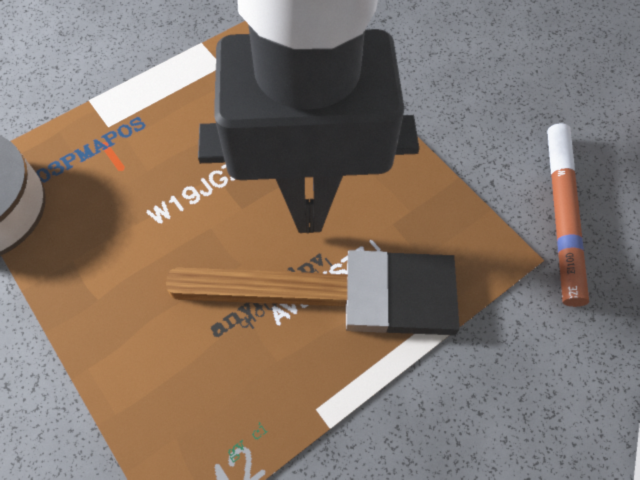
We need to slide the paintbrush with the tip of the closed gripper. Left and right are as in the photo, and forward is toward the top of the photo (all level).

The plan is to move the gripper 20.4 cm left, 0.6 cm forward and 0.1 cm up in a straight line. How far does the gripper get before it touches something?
About 18.1 cm
